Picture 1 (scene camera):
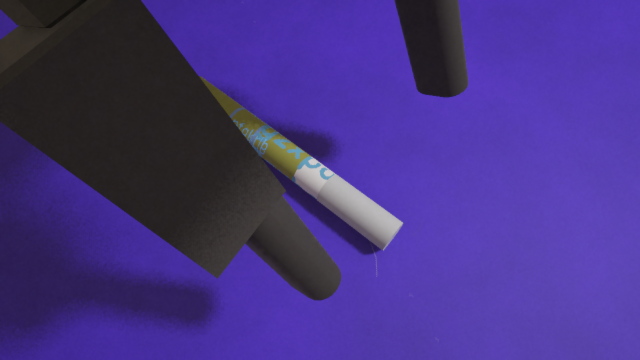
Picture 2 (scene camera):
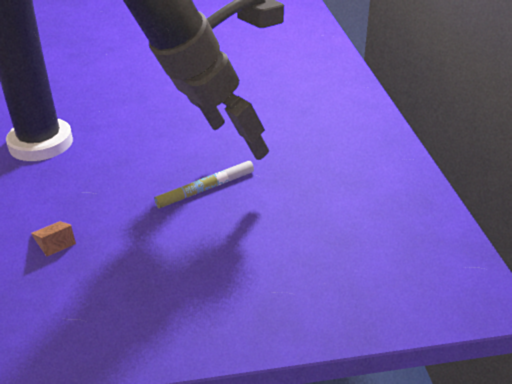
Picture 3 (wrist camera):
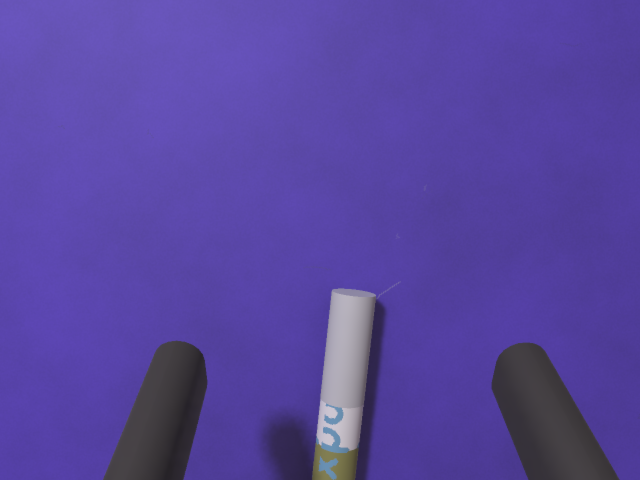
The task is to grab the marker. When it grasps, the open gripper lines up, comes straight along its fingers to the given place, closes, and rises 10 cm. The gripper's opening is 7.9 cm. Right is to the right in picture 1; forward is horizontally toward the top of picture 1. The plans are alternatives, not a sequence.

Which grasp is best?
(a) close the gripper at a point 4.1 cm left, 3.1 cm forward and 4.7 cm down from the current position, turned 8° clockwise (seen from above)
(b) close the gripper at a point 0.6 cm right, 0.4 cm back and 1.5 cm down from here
(a)
